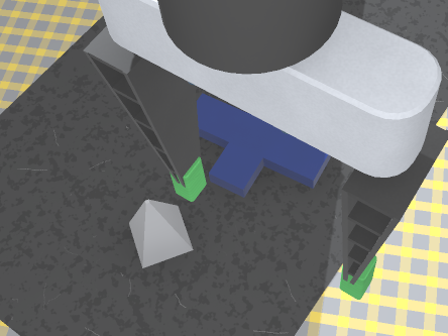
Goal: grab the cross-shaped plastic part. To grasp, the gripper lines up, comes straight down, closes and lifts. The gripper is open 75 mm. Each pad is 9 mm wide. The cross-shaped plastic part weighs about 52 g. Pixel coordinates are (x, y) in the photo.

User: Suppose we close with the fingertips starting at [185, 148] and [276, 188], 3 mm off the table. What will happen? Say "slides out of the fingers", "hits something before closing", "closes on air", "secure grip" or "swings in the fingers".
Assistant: secure grip
